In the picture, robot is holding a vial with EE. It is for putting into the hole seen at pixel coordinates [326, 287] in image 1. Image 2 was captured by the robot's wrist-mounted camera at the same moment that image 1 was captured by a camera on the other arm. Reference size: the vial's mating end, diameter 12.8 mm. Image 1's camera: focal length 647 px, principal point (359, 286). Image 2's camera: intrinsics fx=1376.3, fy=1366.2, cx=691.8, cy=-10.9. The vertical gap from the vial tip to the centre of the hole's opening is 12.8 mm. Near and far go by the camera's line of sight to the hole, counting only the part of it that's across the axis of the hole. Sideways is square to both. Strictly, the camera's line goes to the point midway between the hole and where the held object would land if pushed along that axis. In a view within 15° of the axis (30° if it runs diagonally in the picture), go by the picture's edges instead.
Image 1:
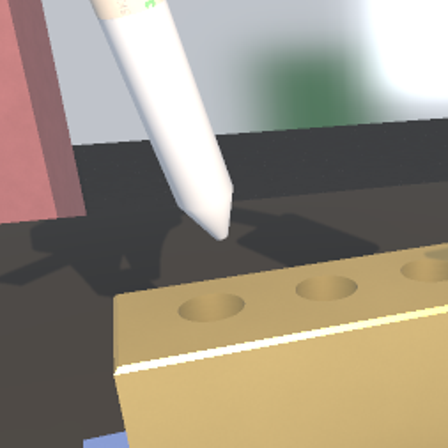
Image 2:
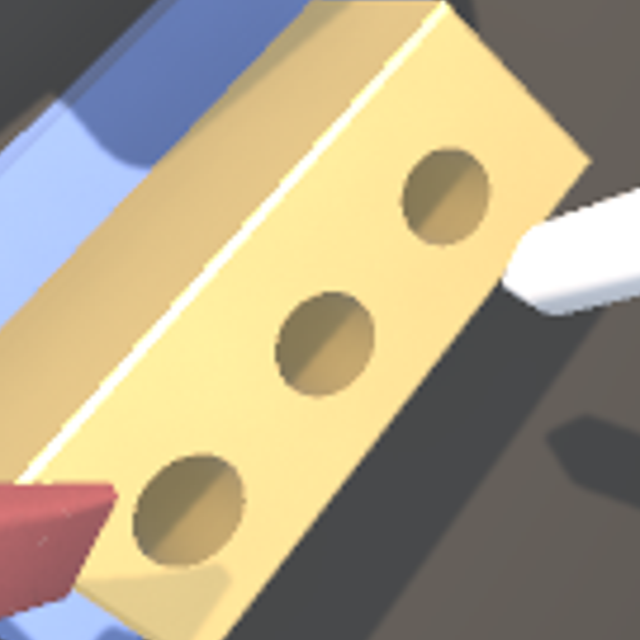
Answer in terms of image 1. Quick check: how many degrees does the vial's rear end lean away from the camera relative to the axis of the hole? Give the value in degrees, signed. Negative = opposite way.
-15
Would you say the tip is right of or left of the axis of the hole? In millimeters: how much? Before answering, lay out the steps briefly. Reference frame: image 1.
Tip at (221, 235), hole at (326, 287)
Gap along the axis ≈ 12.8 mm
Pushed straight in, it lands at (227, 285)
Its miss has a component of 98.4 px left
Scale that way ≈ 4.21 px/mm
Offset = 98.4 / 4.21 = 23.4 mm
=> 23.4 mm left
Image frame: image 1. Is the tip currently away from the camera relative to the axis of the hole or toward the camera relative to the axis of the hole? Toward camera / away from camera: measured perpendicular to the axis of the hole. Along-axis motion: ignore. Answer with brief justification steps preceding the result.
Image 1: tip at (221, 235), hole at (326, 287)
Image 2: tip at (512, 280), hole at (326, 344)
Let g be the gap along the axis, d the offset away from image 1's camera, and s the offset to the right in image 1
s ≈ -23.3 mm
In image 1 it looks 13.4 mm out along the axis: 0.91 g + 0.41 d + 0.03 s = 13.4
In image 2 it looks 19.0 mm out along the axis: 0.45 g + 0.82 d - 0.35 s = 19.0
Solving: g = 12.7 mm, d = 6.3 mm
=> Away
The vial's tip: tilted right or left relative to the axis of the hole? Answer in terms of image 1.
Right
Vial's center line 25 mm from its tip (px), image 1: (183, 139)
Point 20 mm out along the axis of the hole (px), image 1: (322, 206)
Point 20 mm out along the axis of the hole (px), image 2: (389, 375)
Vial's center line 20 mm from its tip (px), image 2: (588, 257)
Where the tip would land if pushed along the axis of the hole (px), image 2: (469, 266)
